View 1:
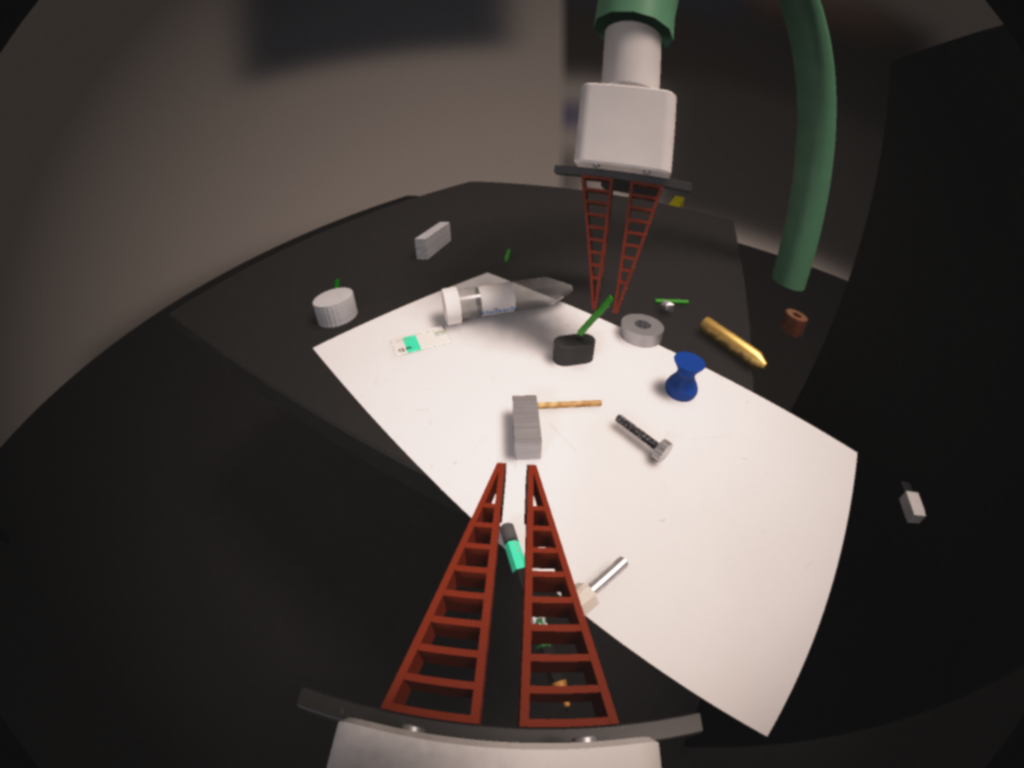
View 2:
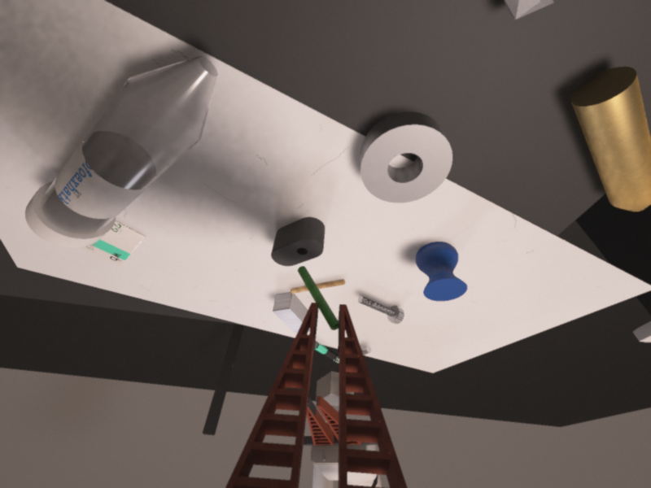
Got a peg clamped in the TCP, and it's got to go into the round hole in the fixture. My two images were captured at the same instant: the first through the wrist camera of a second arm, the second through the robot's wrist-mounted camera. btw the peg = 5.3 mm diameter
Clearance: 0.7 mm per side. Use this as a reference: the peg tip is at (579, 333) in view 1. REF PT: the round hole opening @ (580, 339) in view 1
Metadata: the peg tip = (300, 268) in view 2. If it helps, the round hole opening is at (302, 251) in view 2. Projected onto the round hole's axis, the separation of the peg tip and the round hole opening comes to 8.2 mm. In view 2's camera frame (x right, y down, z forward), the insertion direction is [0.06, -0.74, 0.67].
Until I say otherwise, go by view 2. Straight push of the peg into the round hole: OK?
Not yet. Swing the peg's back end 31 degrees left and 6 degrees farther from the camera, pivoting on its leading end. Move the peg 0.7 mm left and 5.6 mm closer to the camera. Then guide it straight in.
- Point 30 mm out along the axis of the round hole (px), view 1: (583, 305)
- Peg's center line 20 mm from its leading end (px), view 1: (594, 316)
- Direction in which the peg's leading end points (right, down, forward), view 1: [-0.48, 0.57, 0.67]
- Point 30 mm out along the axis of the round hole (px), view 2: (295, 295)
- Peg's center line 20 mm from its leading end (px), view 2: (316, 294)
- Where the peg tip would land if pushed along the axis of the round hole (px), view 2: (302, 257)
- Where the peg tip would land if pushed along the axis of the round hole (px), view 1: (578, 342)
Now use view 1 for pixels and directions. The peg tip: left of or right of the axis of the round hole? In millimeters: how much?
1.0 mm left
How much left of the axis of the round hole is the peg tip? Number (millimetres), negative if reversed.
+1.0
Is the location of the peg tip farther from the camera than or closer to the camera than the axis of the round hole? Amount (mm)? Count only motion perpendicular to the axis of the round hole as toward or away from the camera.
5.5 mm closer
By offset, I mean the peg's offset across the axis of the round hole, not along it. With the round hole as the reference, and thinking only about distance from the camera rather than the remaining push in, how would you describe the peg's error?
Closer to the camera than the target
